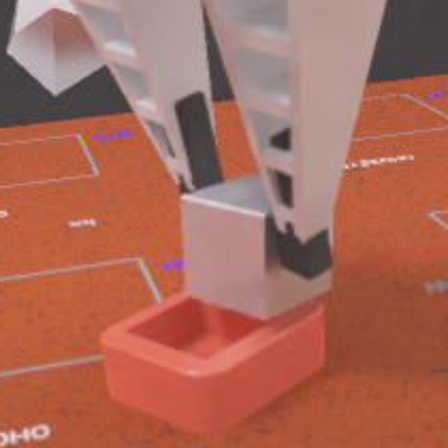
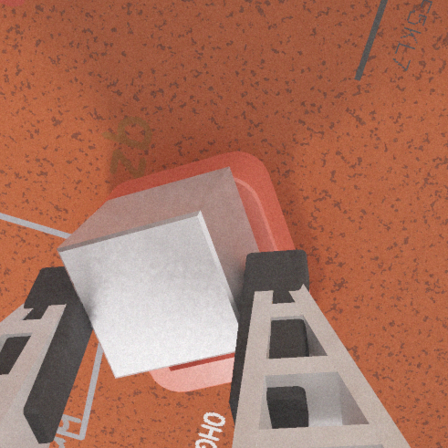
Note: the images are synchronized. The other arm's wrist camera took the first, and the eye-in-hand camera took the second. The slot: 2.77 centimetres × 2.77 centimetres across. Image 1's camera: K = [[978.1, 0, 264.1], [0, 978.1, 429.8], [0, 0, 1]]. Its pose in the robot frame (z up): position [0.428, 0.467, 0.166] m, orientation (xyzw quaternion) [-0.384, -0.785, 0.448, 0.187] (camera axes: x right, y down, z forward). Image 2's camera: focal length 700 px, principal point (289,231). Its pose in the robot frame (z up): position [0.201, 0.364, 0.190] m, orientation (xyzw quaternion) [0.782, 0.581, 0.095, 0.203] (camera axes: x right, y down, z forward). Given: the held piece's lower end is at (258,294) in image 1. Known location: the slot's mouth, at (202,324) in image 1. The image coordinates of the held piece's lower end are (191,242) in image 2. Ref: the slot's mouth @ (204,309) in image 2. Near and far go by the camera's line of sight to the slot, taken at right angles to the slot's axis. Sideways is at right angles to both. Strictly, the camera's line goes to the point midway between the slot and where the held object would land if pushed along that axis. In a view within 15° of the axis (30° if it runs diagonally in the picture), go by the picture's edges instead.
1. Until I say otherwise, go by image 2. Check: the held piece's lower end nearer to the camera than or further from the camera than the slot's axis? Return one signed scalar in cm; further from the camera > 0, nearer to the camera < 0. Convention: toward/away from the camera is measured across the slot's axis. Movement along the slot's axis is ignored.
-1.59
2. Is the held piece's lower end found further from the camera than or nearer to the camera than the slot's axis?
nearer
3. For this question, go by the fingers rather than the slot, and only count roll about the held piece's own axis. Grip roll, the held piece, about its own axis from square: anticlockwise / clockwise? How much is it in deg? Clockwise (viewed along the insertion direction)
anticlockwise, 12°
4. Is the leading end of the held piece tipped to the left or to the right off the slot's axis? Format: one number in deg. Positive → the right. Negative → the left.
+3
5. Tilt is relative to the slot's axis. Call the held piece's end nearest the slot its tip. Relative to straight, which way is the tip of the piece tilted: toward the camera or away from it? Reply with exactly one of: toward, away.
away
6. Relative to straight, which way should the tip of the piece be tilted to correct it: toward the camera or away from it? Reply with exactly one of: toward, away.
toward
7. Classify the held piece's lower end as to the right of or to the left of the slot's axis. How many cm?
left, 0.82 cm
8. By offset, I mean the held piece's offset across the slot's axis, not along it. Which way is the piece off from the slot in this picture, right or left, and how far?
Left, 8.2 mm
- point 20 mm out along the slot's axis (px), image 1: (195,249)
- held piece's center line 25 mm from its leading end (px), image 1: (257,198)
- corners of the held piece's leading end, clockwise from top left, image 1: (188,296), (252,270), (327,291), (265,320)
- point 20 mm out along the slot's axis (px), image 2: (184,362)
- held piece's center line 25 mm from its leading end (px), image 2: (156,297)
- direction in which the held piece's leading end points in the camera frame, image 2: [0.11, -0.37, 0.92]
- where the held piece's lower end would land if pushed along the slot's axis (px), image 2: (193,236)
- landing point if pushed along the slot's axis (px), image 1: (259,303)
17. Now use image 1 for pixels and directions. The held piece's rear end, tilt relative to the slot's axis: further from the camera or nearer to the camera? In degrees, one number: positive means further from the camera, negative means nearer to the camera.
+3
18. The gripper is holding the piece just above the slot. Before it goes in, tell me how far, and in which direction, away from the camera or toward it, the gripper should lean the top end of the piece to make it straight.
3 degrees, toward the camera
